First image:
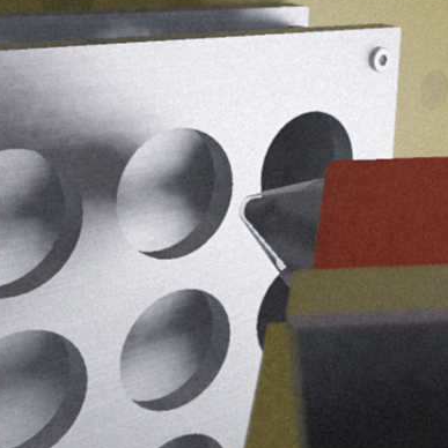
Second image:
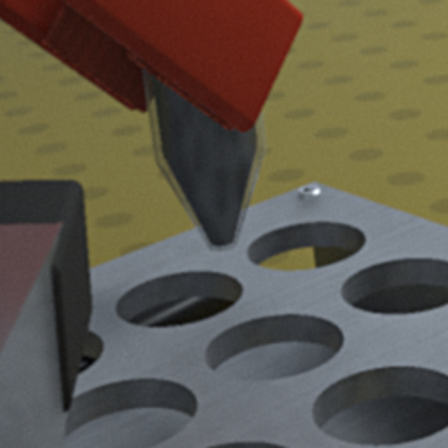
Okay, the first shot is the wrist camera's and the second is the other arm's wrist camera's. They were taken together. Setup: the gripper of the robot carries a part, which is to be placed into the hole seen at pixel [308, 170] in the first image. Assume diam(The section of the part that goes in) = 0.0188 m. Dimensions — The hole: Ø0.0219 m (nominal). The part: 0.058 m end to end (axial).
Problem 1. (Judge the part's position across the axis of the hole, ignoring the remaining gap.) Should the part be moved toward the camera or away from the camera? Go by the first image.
away from the camera

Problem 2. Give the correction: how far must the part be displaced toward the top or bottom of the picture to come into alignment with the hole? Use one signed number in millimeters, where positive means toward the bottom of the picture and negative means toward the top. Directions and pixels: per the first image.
-9.6 mm

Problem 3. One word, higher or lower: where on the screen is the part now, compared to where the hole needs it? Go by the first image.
lower

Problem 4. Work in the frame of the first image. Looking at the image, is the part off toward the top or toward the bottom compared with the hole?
It's off toward the bottom of the image.
